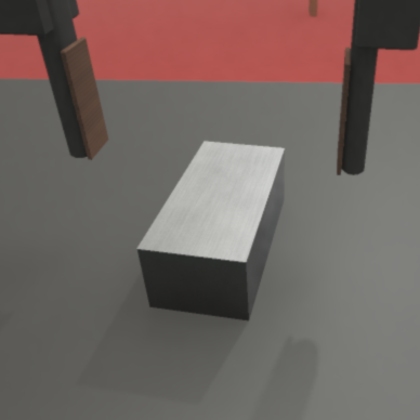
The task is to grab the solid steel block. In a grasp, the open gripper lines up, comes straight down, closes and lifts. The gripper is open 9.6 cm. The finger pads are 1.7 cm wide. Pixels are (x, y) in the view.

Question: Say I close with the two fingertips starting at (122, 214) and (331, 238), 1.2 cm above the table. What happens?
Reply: It's held firmly, and lifts cleanly.
